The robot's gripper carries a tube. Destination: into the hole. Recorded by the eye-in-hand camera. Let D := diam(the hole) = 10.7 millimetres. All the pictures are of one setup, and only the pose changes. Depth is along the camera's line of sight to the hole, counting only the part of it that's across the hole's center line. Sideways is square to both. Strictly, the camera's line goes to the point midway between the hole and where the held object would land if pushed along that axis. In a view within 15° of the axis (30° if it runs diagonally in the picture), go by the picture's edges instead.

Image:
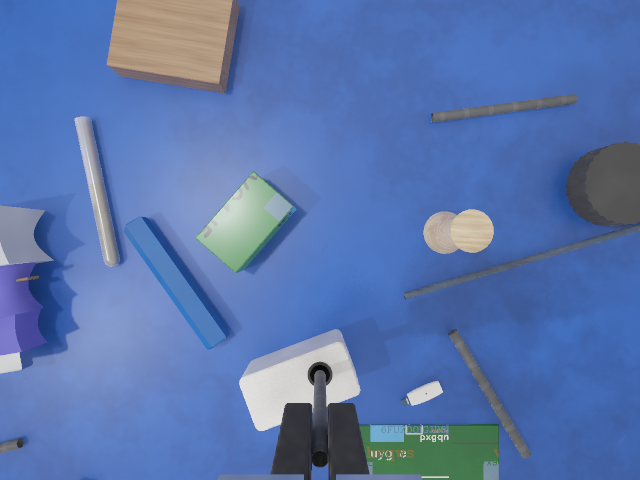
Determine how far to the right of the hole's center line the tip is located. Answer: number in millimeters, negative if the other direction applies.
0
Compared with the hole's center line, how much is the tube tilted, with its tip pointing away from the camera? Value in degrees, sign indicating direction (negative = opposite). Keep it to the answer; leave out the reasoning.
0.0
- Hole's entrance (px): (320, 374)
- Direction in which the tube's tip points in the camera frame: [0.00, 0.00, 1.00]

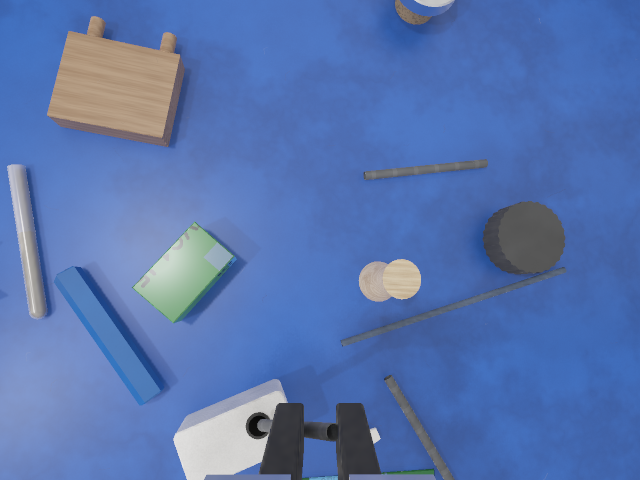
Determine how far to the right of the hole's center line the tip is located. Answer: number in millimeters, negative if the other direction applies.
2
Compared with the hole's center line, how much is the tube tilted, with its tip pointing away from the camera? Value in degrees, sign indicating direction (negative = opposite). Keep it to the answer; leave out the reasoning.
13.6
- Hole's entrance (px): (258, 426)
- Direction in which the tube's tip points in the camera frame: [-0.39, 0.34, 0.86]

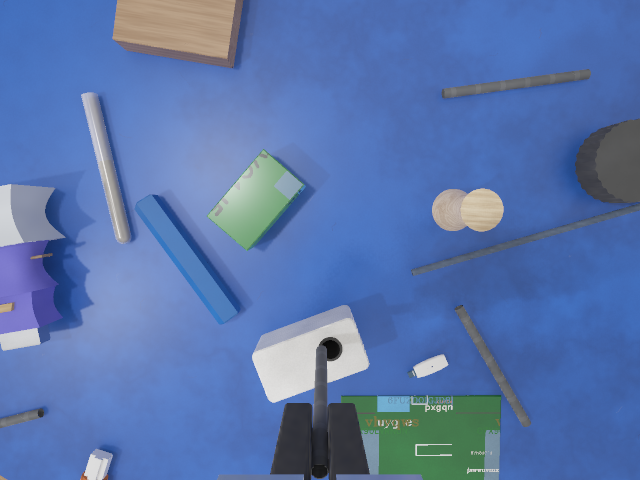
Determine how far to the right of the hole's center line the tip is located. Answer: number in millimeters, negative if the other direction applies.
-5
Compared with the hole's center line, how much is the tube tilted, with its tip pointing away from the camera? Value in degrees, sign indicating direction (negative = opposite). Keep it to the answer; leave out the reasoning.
-8.0
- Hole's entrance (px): (330, 349)
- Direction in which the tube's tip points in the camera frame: [0.01, -0.21, 0.98]

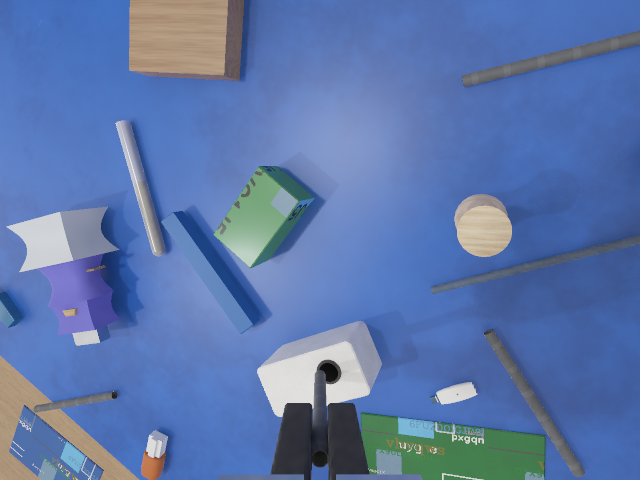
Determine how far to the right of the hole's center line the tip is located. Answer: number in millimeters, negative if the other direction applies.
-3
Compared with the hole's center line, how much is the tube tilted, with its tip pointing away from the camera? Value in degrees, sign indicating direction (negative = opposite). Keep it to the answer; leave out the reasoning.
18.0
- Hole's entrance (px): (328, 372)
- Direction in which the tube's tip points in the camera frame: [0.00, 0.00, 1.00]

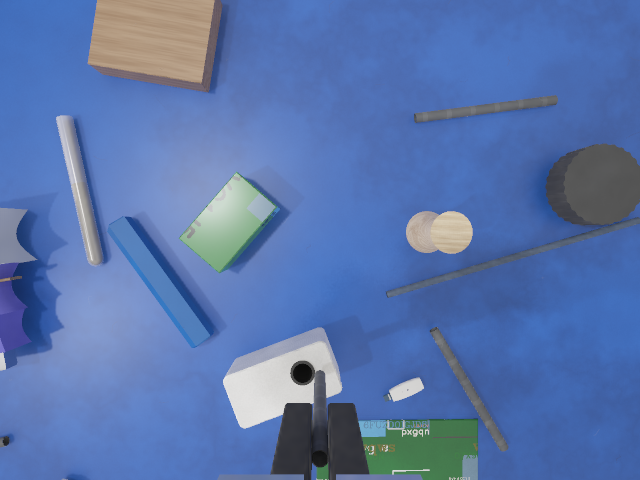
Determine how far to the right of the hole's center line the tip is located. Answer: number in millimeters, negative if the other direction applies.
9
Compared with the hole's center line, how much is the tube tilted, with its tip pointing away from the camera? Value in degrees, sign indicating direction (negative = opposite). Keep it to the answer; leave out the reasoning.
1.3
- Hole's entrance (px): (302, 373)
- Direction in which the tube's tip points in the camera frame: [0.00, 0.00, 1.00]

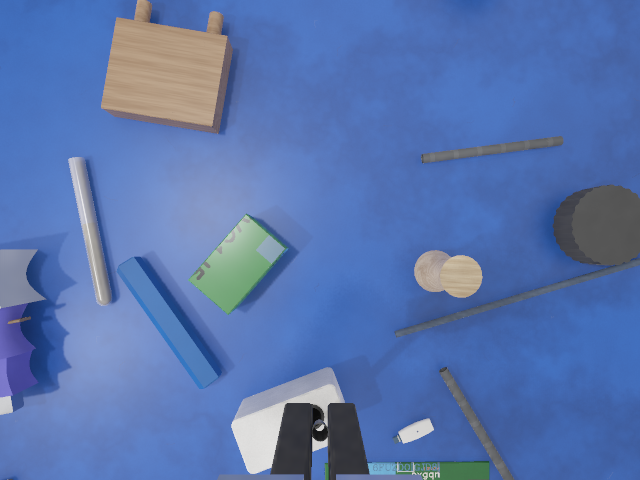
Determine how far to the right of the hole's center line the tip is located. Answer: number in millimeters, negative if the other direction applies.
4
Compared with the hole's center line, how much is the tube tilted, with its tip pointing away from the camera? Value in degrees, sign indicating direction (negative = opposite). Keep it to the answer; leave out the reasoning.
21.1
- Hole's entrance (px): (311, 417)
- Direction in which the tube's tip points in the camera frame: [0.00, 0.37, 0.93]

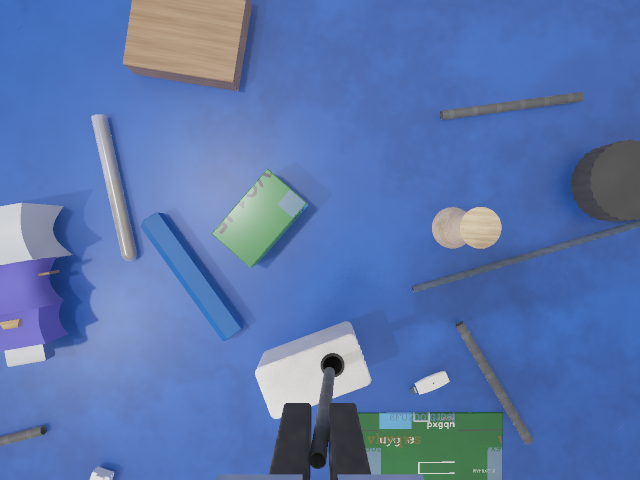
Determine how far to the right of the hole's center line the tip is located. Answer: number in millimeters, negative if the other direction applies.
-2
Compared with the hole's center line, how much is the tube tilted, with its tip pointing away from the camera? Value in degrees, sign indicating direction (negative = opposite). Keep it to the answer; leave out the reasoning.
0.4
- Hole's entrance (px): (332, 365)
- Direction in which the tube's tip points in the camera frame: [0.07, -0.03, 1.00]
